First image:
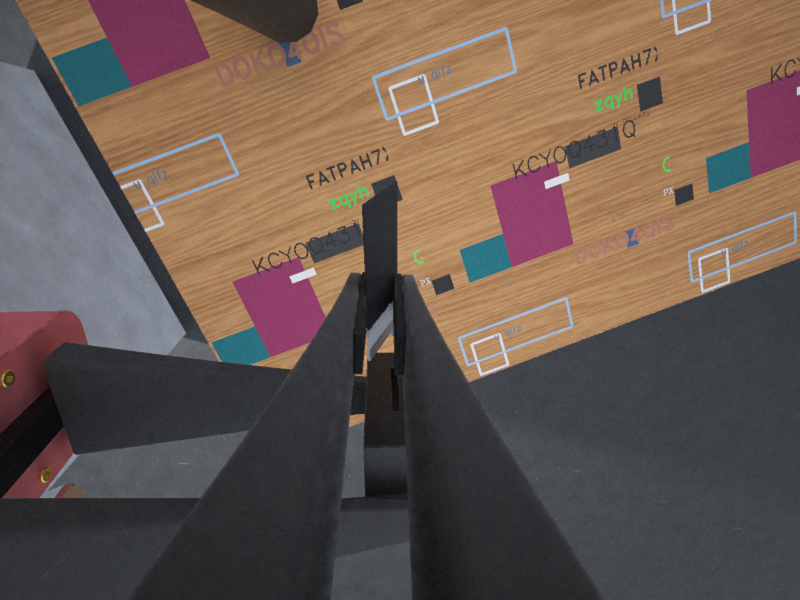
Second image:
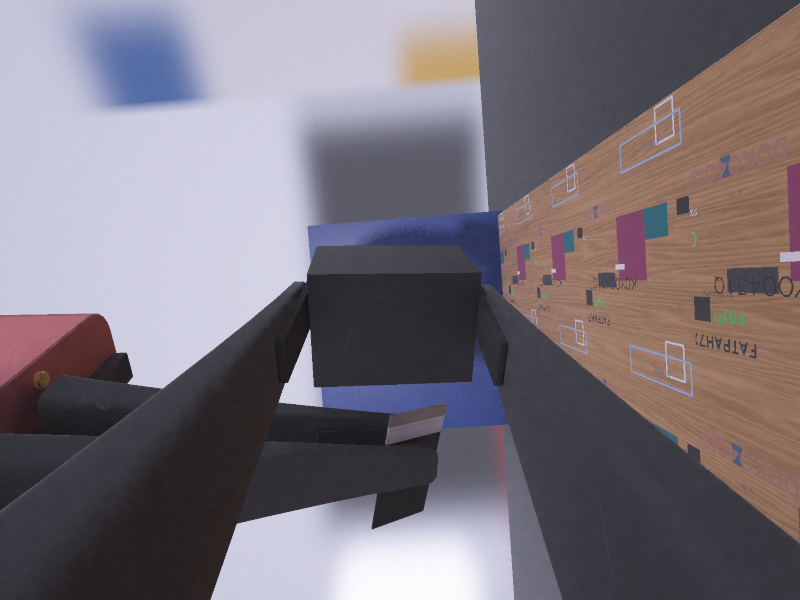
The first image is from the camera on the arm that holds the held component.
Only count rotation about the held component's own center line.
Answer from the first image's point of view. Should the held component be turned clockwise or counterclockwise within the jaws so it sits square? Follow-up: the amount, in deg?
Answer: counterclockwise, 23°
